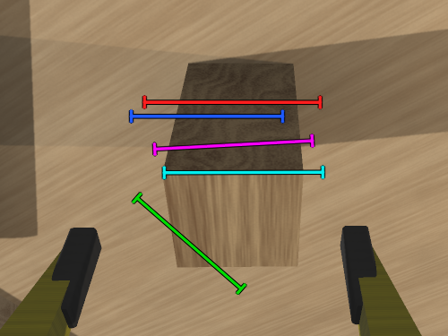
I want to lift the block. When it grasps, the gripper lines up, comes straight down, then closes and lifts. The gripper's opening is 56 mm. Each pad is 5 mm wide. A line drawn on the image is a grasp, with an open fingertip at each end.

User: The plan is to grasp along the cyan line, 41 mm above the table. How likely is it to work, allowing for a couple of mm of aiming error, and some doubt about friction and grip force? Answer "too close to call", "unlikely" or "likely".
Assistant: likely
